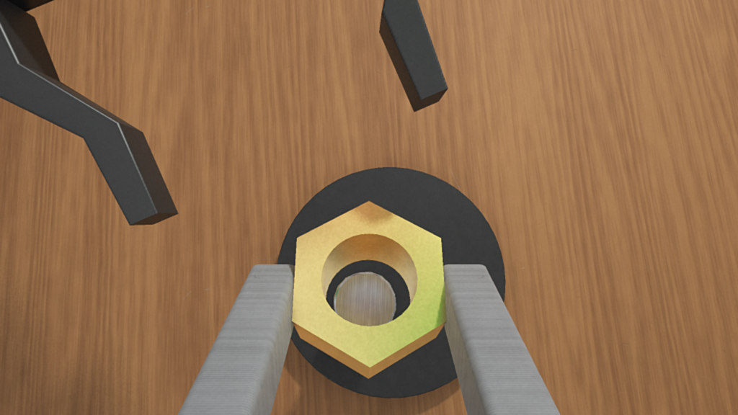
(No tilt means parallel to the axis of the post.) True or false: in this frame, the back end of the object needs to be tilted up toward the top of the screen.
False
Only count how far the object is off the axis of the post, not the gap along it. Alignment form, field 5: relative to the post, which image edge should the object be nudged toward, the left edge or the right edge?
Left edge
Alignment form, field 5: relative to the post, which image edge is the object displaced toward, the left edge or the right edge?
Right edge
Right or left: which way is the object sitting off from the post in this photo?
right
